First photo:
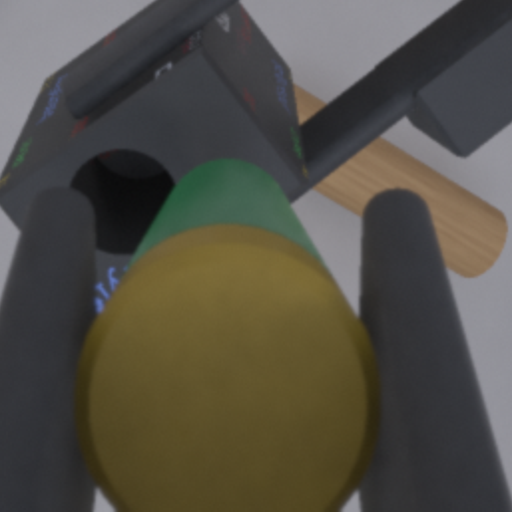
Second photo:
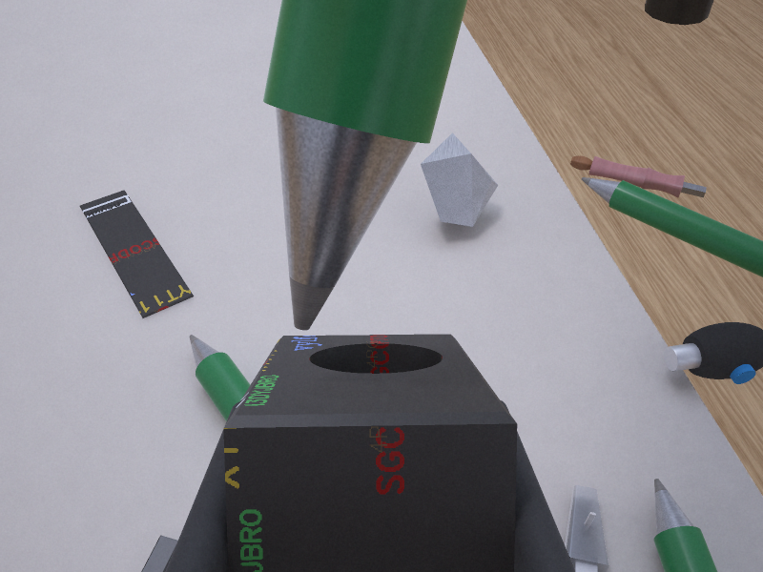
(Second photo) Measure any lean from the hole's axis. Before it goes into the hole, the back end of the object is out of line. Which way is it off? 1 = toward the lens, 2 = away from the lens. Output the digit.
1

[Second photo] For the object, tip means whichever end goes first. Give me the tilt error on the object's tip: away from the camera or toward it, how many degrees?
Away from the camera, 11°

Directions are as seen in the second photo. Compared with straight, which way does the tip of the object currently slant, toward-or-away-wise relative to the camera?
Away from the camera

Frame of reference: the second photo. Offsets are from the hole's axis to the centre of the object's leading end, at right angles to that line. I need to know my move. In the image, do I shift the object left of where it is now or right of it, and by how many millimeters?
Right of it, 9.2 mm

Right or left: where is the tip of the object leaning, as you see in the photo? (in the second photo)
left

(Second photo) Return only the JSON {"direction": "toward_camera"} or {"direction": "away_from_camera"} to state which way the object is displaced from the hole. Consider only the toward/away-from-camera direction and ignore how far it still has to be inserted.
{"direction": "toward_camera"}

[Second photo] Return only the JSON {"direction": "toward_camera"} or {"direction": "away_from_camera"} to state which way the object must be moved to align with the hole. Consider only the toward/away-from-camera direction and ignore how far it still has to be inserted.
{"direction": "away_from_camera"}
